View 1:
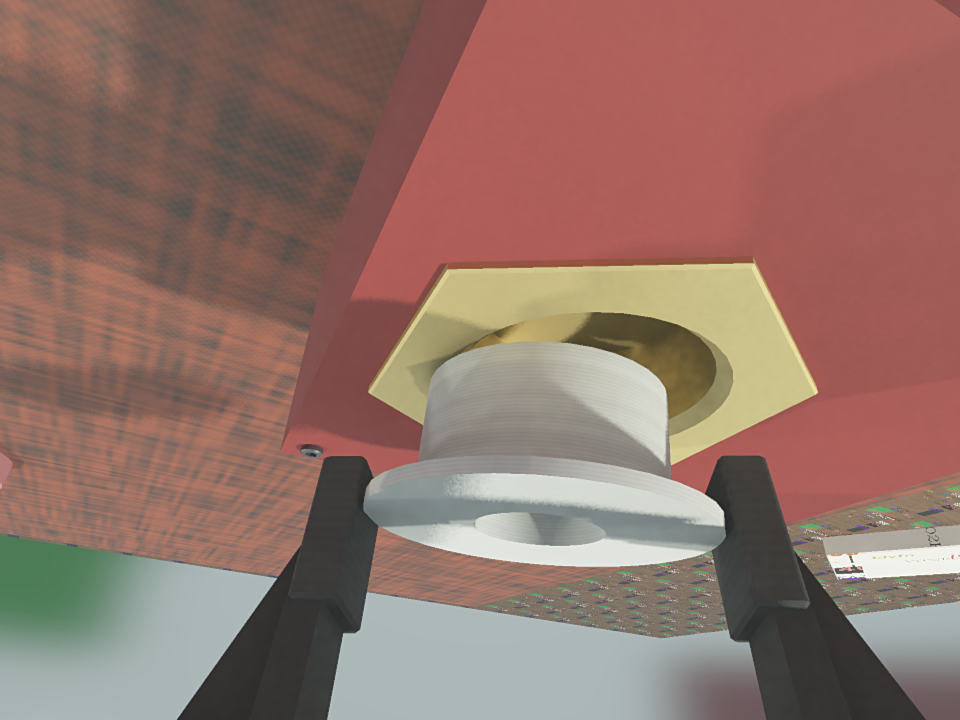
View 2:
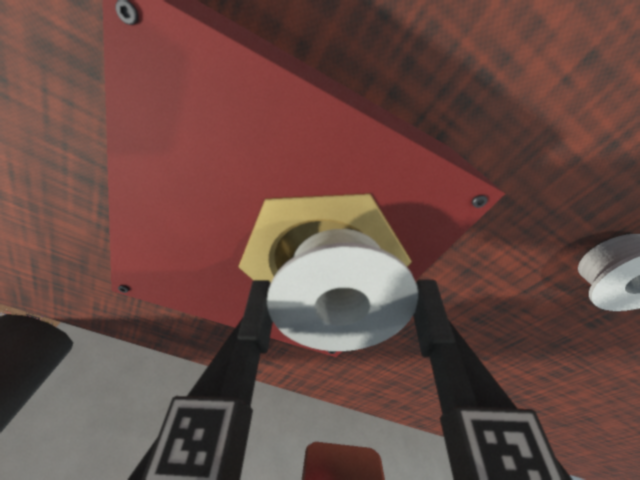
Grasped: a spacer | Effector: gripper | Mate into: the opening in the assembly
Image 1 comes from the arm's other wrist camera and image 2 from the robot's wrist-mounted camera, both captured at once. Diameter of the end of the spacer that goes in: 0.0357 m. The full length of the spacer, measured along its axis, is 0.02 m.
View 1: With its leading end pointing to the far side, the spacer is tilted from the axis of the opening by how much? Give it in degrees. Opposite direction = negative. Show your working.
If it were straight, the spacer would be seen about 62° from end-on
It's seen about 65° from end-on
Its tail end leans 65 - 62 = 3° to the far side, so its leading end points to the near side
=> -3
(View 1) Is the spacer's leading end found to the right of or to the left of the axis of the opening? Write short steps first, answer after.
Leading end at [545, 400], opening at [584, 394]
Gap along the axis ≈ 1.4 mm
Pushed straight in, it lands at [545, 393]
Its miss has a component of 39.2 px left
Scale that way ≈ 6.56 px/mm
Offset = 39.2 / 6.56 = 6.0 mm
=> left
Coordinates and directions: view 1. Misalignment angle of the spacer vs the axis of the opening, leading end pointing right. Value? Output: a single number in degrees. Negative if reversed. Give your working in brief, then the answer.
Leading end at [545, 400]
10 mm back along its center line: [542, 463]
If it were straight, that would be at [545, 462]
The difference has a component of 3.5 px left
At about 6.94 px/mm, that's 3.5 / 6.94 = 0.5 mm
Its tail end leans asin(0.5 / 10) = 3° that way, so its leading end points right
=> 3
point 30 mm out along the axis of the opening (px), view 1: [592, 600]
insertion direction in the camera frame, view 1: [0.05, -0.85, 0.52]
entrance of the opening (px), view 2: [322, 265]
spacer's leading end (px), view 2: [338, 268]
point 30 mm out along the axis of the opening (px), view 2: [319, 333]
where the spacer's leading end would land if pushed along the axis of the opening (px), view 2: [338, 265]
